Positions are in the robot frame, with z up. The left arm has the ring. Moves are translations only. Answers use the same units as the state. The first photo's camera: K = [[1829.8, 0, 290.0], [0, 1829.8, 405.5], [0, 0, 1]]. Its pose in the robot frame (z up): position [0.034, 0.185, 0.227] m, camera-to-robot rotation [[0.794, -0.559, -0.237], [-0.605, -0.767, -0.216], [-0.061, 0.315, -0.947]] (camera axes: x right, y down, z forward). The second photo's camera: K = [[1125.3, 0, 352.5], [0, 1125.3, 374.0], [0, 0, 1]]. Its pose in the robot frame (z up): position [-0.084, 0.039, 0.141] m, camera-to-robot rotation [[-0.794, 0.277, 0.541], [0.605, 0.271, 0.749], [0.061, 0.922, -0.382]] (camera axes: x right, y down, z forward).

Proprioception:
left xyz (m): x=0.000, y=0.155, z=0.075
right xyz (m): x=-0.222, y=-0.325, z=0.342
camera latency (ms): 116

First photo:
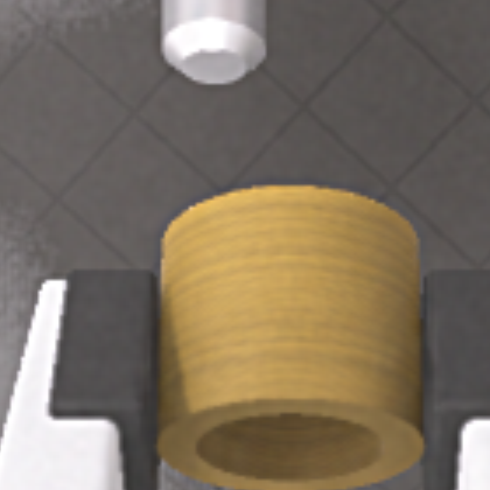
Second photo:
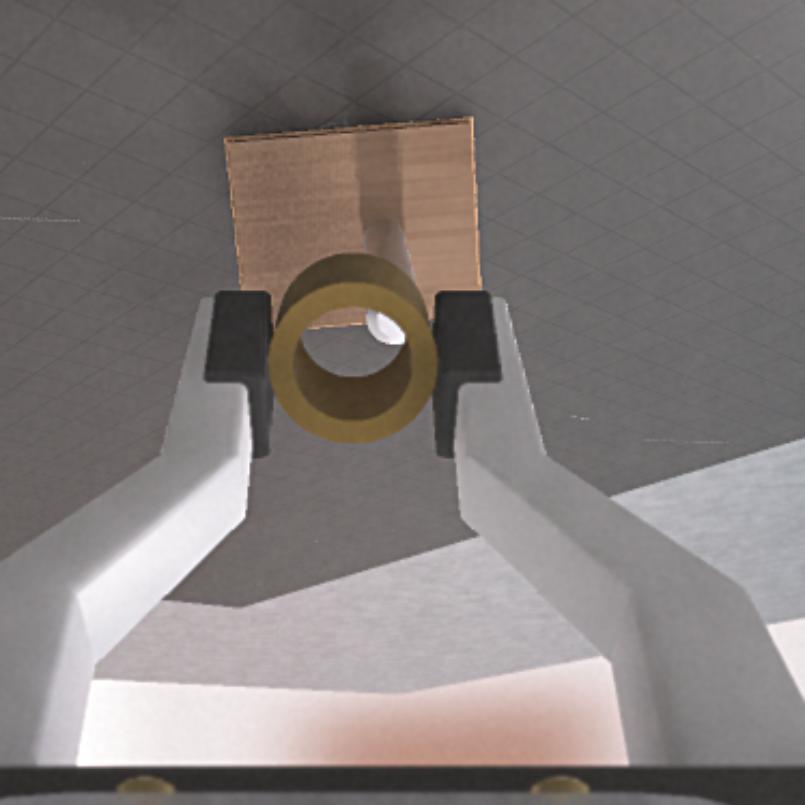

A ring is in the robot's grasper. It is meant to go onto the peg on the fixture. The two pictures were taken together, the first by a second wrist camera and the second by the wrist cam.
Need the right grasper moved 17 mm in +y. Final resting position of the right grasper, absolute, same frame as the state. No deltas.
x=-0.222, y=-0.308, z=0.342

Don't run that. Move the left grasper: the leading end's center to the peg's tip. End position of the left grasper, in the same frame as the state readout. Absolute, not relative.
x=0.003, y=0.171, z=0.068
